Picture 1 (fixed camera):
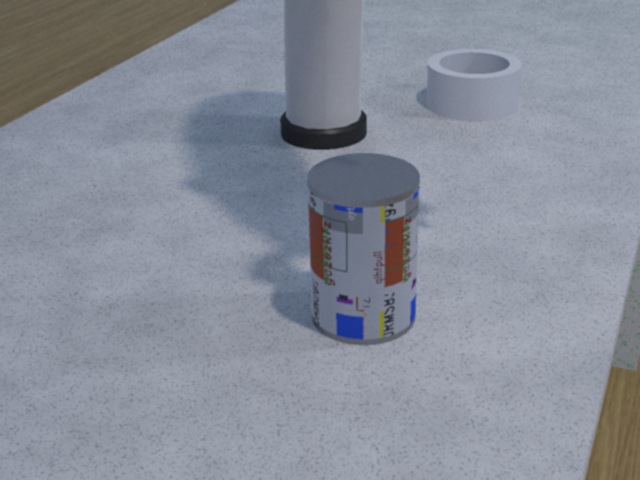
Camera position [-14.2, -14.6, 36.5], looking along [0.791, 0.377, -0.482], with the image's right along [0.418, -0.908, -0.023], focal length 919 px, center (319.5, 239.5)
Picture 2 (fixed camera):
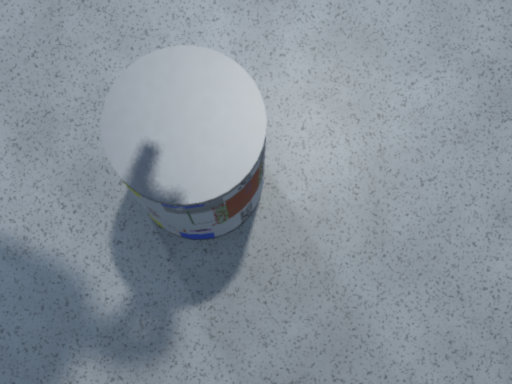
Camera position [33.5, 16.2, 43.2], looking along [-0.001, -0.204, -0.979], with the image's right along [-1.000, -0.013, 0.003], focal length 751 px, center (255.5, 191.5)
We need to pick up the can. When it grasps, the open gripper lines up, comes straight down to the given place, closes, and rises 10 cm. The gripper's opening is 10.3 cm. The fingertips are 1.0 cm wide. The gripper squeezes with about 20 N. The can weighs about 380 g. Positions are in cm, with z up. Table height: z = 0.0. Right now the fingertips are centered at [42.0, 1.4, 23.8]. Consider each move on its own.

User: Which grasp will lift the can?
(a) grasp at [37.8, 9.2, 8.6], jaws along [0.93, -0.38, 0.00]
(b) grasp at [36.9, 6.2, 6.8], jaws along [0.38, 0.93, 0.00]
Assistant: (b)

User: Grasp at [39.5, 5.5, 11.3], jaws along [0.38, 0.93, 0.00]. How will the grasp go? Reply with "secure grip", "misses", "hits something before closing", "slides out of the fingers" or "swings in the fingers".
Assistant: misses
